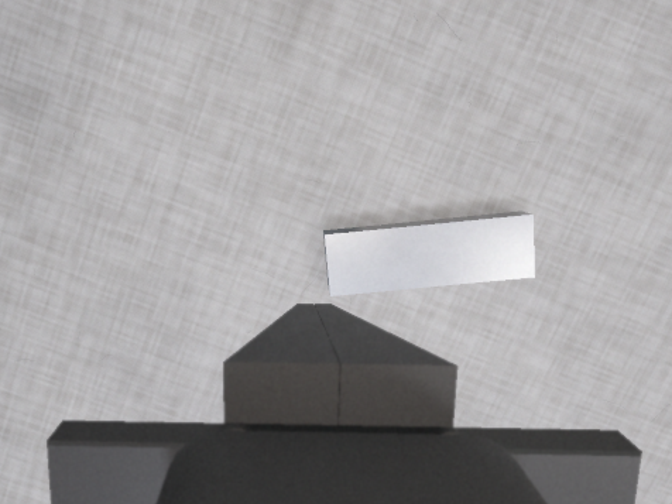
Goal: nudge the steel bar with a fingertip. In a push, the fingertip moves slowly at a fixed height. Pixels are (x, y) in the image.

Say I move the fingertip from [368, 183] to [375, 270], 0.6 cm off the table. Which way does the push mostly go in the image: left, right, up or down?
down

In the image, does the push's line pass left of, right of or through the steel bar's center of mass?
Left of it

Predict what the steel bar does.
It slides, and turns counterclockwise by about 30° (seen from above).
